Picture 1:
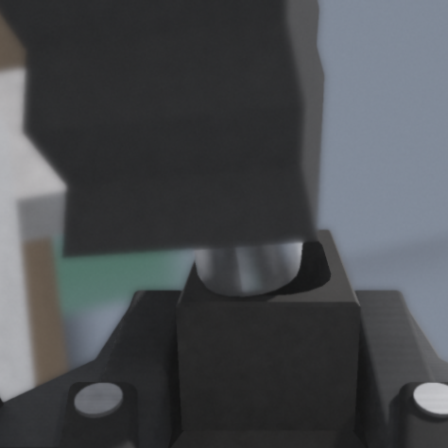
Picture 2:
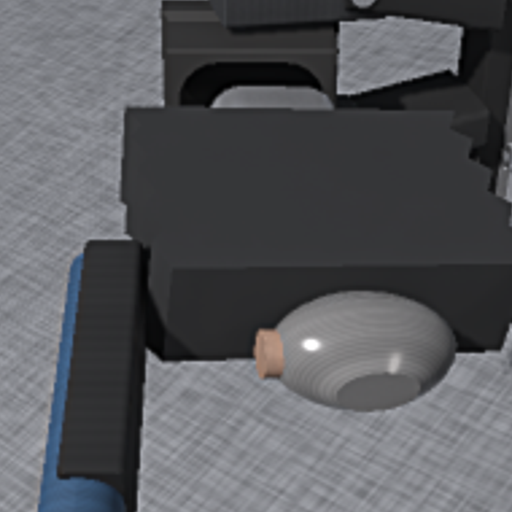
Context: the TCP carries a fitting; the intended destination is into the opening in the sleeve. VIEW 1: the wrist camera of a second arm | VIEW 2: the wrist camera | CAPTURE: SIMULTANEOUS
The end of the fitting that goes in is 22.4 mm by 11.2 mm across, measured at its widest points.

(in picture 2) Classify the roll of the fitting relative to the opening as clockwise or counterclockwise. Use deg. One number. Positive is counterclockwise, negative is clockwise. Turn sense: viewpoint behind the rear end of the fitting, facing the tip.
-6
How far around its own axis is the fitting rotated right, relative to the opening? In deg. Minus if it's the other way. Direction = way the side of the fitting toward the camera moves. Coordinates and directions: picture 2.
6
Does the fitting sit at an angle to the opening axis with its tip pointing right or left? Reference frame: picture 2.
Left
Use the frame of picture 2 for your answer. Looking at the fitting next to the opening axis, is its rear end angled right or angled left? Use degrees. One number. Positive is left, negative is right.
-9
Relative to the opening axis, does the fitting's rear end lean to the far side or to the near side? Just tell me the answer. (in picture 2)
Far side
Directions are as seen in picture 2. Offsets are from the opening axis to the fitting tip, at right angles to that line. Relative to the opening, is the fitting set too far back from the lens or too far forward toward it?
Too far back from the lens, 1.7 mm.
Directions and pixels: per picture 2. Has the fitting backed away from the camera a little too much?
Yes
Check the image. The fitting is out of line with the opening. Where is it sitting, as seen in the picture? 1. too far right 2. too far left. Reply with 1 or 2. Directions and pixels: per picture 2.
1
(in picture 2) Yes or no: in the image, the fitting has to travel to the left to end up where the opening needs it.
Yes
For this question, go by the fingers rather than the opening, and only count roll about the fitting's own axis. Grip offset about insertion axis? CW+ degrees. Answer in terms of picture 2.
+6°
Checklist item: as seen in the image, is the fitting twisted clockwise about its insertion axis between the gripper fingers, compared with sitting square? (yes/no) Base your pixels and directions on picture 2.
Yes
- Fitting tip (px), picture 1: [256, 249]
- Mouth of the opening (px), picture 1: [268, 258]
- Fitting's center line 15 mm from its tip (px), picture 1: [237, 122]
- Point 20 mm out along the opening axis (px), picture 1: [268, 89]
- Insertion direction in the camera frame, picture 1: [0.00, 0.95, 0.32]
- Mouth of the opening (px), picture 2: [251, 101]
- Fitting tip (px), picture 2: [270, 114]
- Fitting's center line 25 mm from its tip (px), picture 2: [301, 194]
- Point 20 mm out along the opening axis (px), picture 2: [253, 150]
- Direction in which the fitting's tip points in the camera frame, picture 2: [-0.17, -0.64, 0.75]
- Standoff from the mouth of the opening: 2.2 mm
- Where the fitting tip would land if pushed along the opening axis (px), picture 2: [270, 109]
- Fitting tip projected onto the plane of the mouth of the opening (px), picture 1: [256, 267]
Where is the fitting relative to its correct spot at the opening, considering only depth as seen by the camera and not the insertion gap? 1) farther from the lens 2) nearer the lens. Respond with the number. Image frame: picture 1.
2
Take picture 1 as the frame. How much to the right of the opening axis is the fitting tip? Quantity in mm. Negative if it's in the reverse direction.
-1.4
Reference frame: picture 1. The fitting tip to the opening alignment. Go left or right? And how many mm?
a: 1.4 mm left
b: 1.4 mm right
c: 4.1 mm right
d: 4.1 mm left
b
